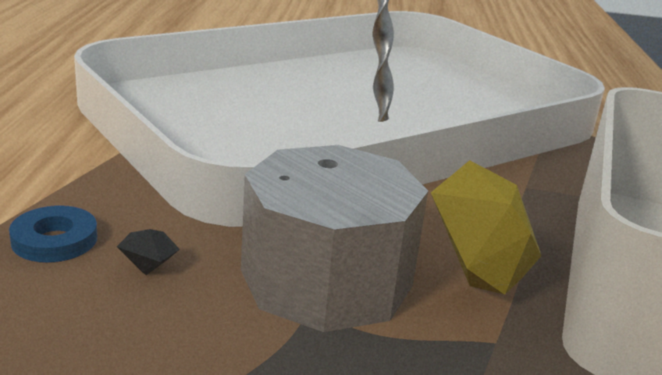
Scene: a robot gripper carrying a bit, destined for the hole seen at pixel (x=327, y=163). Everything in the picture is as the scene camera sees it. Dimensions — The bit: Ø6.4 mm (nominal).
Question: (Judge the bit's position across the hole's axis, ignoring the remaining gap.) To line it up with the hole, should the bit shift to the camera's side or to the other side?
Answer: the other side
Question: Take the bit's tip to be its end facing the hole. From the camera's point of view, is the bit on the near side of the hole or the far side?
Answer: The near side.
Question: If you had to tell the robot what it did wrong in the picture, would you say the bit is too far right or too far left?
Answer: I'd say it's too far right.
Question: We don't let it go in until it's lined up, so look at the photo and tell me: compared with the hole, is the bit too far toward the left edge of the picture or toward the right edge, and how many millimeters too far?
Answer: Toward the right edge, 16 mm
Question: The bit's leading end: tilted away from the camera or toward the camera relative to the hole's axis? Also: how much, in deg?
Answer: Toward, 8°
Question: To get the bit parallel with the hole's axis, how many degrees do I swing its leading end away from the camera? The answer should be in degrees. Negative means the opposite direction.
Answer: 8
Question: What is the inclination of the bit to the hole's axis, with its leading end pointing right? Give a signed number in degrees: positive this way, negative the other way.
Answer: 7
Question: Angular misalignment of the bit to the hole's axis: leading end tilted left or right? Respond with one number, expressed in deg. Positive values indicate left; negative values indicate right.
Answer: -7
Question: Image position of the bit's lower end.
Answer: (383, 119)
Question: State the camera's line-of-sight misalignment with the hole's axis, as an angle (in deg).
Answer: 64°
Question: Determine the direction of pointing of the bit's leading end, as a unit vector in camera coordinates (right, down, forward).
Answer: [0.03, 0.95, 0.32]
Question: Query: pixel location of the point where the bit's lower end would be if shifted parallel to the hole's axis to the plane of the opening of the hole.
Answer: (376, 172)
